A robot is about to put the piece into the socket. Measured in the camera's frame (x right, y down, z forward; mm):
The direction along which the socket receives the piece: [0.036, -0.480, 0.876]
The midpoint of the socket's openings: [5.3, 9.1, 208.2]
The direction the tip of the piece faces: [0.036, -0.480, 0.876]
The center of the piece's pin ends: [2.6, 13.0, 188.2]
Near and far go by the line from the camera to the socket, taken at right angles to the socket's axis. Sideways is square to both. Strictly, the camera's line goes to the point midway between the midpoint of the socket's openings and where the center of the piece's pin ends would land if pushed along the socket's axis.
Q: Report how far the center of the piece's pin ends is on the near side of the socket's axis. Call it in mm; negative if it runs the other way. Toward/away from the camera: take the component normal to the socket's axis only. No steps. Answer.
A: 6.2
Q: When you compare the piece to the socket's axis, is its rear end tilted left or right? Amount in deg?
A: 0°
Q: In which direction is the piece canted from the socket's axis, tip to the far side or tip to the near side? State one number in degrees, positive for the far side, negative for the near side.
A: 0
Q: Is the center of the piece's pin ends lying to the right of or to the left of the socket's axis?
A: Left
